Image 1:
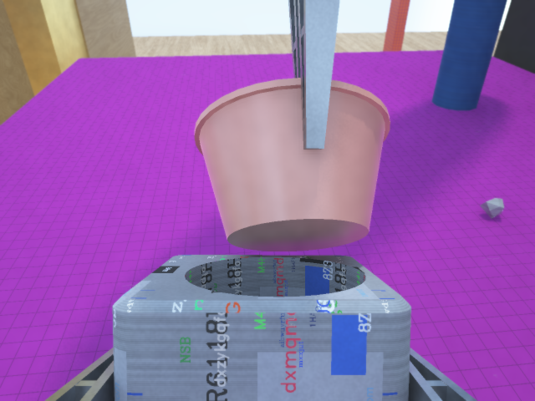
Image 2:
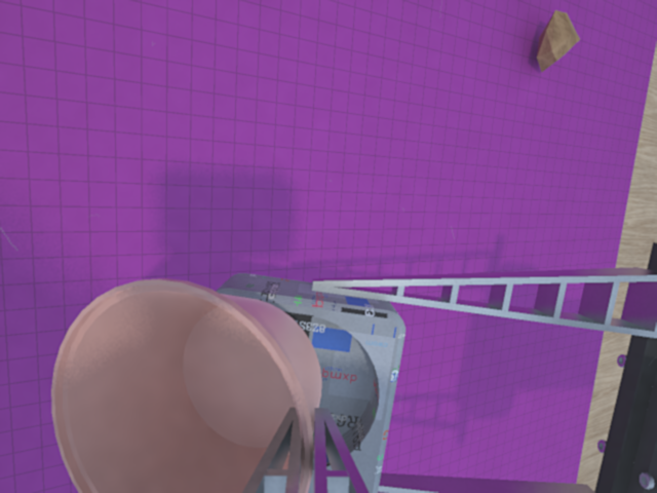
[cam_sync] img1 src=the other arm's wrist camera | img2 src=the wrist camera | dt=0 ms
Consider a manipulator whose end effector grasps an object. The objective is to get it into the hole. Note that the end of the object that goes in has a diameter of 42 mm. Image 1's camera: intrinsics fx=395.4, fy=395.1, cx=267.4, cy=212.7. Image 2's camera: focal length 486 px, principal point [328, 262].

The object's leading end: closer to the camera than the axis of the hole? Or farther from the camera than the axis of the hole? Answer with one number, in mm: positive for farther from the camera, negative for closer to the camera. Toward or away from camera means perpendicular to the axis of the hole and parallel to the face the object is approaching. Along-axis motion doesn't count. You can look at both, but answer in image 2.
-6

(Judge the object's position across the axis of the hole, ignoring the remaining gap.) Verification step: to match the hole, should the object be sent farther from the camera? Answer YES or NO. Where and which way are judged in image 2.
YES

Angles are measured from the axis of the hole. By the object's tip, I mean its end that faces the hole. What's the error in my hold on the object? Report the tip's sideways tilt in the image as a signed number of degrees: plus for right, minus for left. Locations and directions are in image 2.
20°
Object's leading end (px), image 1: [297, 237]
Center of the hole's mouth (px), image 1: [275, 272]
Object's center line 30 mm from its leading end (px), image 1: [291, 147]
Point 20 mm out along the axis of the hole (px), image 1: [275, 197]
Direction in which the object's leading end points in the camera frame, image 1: [0.04, 0.96, -0.29]
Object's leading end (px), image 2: [248, 374]
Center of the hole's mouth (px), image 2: [297, 395]
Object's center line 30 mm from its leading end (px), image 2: [179, 422]
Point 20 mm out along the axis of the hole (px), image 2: [294, 428]
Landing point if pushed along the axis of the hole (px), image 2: [252, 365]
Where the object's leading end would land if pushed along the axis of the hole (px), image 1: [297, 262]

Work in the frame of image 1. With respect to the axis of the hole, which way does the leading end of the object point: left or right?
Right

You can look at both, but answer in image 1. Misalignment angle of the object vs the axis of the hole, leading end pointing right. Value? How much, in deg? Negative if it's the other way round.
4
